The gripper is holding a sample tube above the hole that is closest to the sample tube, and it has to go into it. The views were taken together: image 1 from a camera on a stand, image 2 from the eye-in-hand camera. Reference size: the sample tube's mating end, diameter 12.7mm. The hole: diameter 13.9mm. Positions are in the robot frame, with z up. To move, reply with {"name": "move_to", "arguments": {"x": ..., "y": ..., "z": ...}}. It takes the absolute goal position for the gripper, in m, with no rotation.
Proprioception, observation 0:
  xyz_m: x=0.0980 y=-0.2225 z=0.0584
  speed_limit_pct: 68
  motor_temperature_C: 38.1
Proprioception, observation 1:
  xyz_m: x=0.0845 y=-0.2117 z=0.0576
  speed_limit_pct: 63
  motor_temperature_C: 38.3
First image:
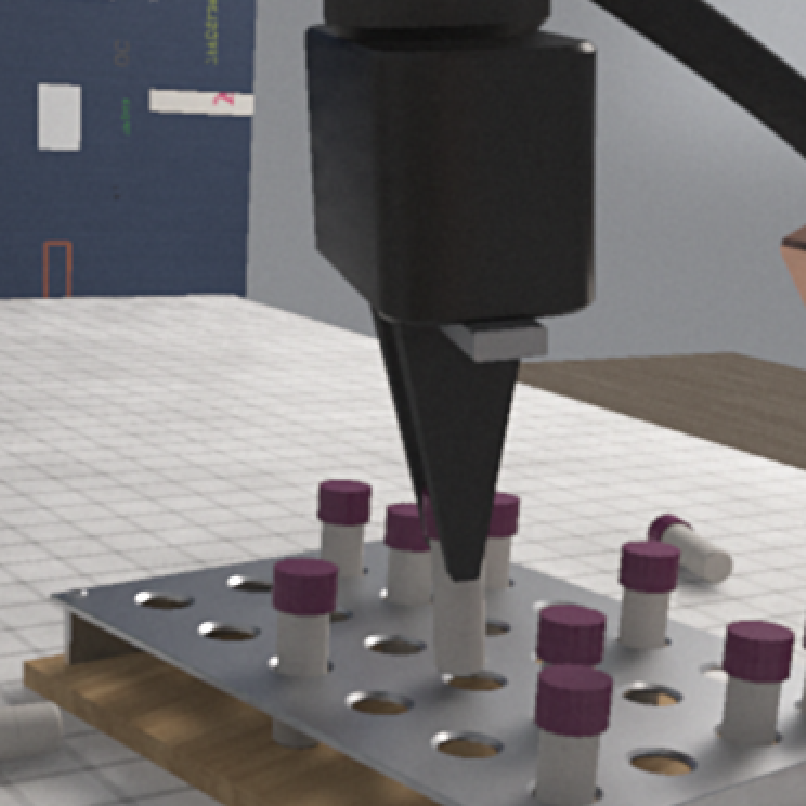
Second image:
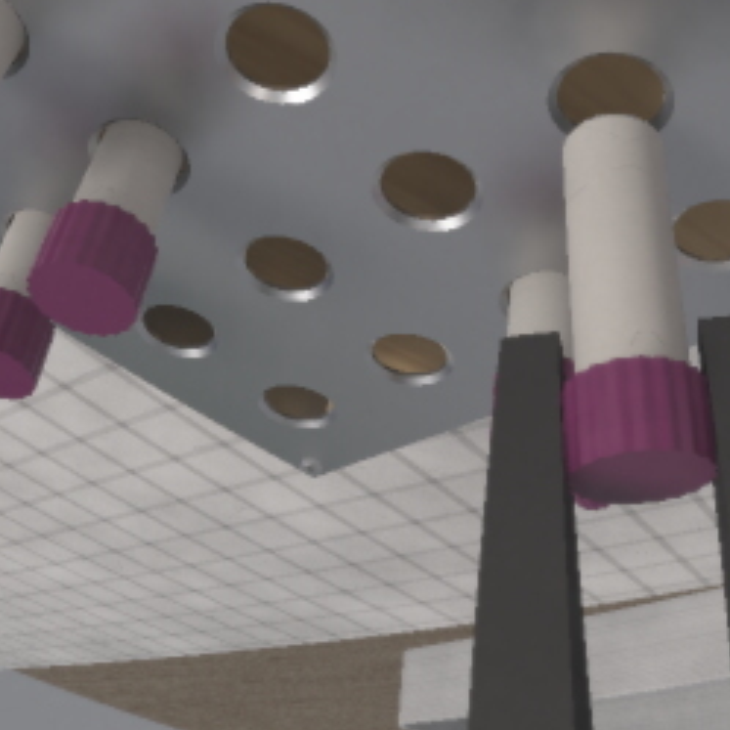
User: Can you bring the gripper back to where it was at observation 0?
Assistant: {"name": "move_to", "arguments": {"x": 0.0980, "y": -0.2225, "z": 0.0584}}

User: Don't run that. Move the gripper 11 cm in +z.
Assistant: {"name": "move_to", "arguments": {"x": 0.0845, "y": -0.2117, "z": 0.1676}}
